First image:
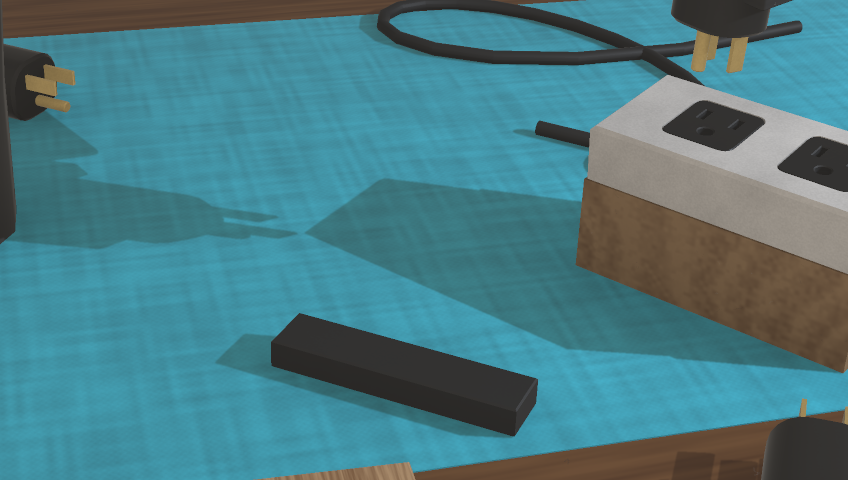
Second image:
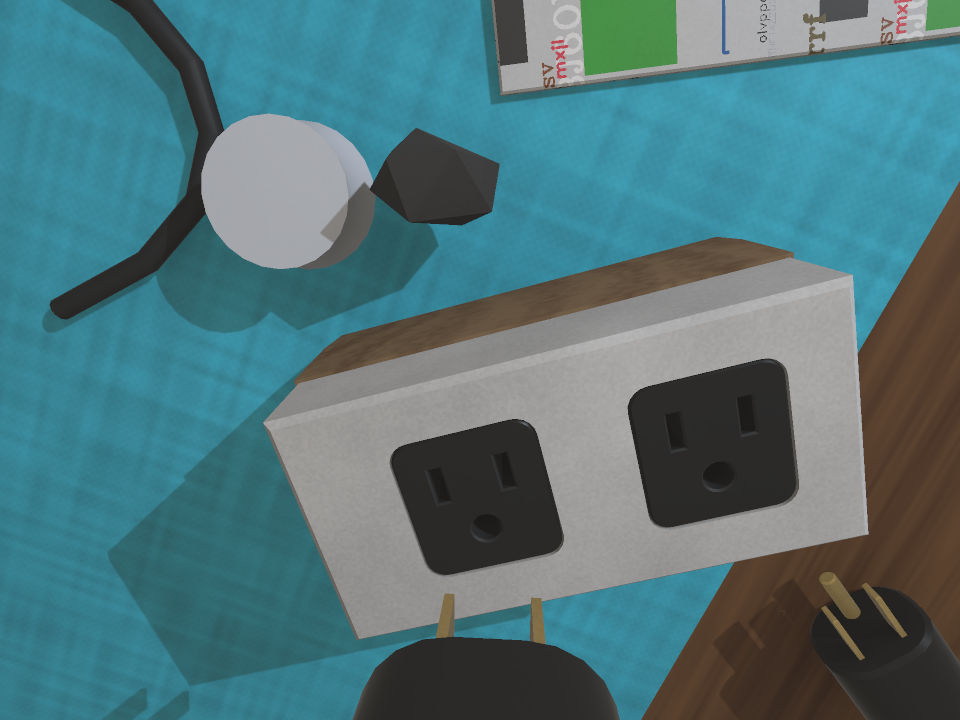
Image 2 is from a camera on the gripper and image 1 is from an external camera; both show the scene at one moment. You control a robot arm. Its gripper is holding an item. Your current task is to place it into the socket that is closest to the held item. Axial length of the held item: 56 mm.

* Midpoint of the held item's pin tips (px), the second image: (491, 644)
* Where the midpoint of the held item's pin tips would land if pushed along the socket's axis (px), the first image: (702, 134)
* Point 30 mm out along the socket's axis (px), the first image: (722, 47)
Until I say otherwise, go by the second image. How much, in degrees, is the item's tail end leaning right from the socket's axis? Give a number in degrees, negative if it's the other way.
-2
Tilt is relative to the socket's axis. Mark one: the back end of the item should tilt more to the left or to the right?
right
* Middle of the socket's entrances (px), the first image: (713, 124)
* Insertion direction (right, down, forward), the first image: [0.01, 0.84, 0.55]
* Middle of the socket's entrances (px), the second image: (478, 502)
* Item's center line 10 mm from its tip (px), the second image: (489, 695)
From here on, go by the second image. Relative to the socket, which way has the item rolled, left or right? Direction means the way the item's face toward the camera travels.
Right
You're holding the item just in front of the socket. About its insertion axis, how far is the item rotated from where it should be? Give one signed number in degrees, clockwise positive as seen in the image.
+16°
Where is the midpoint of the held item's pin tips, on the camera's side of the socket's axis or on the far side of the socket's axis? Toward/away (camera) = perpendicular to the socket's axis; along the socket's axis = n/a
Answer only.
Far side
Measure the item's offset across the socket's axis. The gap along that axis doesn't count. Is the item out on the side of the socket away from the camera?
Yes
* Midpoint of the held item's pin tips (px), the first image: (709, 67)
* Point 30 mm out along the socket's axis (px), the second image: (474, 624)
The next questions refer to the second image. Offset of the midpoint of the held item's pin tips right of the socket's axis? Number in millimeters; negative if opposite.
2.4
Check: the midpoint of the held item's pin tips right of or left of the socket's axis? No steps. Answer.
Right
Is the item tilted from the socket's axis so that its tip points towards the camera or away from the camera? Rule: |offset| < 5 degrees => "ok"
Away
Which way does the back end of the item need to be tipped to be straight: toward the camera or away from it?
The back end needs to be tipped away from the camera.
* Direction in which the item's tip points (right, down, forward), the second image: [0.05, -0.17, 0.98]
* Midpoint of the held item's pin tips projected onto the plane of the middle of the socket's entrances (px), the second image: (491, 538)
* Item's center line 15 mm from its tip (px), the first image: (717, 25)
